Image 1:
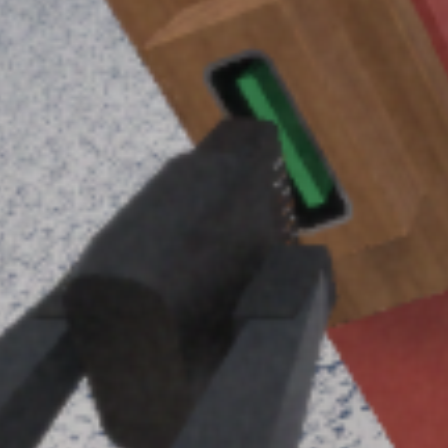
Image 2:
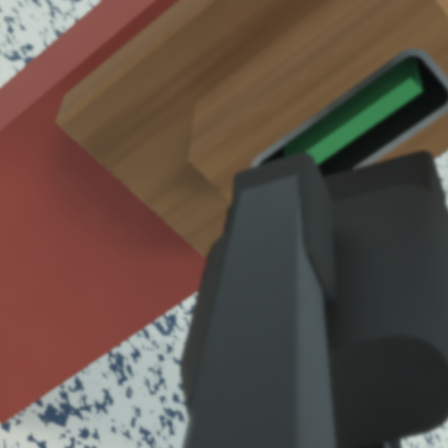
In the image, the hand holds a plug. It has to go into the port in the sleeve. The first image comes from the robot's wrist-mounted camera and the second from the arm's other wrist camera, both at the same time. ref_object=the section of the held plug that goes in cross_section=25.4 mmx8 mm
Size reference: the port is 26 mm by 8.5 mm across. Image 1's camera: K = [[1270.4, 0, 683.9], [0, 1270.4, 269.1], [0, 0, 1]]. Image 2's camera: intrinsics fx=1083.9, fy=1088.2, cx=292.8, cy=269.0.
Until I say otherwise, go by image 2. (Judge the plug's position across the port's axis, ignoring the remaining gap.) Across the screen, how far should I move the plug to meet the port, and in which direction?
2.5 mm to the right
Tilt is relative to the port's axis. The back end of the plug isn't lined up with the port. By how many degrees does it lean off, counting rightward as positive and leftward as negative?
-4°
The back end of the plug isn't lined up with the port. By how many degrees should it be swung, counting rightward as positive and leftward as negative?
+4°
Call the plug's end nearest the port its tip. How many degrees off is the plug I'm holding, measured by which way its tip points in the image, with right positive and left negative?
4°
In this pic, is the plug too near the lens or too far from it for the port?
Too far
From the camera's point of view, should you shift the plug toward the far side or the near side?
The near side
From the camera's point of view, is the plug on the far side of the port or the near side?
The far side
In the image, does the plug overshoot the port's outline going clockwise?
Yes.
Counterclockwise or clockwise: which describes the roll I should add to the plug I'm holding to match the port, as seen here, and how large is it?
Counterclockwise, 20°.
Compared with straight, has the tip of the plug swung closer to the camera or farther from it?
farther
